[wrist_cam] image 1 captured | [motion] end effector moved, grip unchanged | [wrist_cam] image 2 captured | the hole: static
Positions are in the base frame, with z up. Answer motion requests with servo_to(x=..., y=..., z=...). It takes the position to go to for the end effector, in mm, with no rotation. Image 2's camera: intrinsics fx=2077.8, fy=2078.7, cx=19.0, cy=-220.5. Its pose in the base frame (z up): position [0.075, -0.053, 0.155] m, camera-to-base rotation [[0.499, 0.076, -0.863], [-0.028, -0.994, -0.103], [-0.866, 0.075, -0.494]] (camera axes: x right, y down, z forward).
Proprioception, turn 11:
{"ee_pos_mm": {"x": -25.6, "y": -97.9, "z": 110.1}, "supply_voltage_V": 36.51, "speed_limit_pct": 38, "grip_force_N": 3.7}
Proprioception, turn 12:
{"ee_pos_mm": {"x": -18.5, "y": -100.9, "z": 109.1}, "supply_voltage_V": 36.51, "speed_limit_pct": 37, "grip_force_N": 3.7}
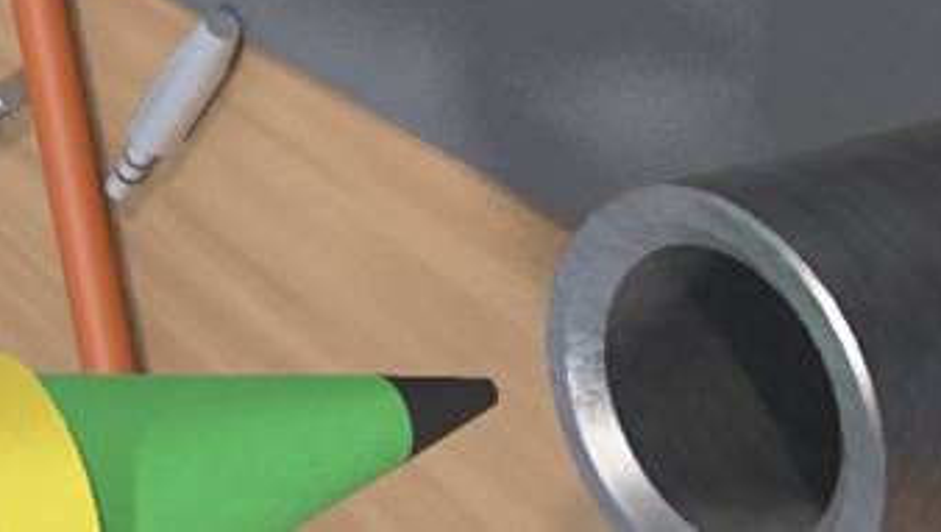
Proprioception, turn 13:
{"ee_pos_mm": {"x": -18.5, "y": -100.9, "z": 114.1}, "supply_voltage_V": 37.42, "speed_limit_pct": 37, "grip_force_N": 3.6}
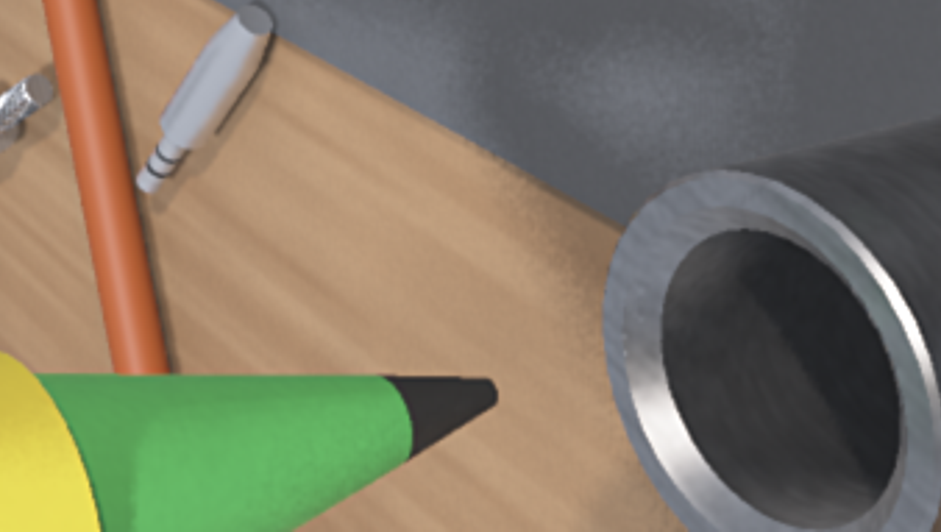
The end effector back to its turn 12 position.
servo_to(x=-18.5, y=-100.9, z=109.1)

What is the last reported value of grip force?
3.6 N
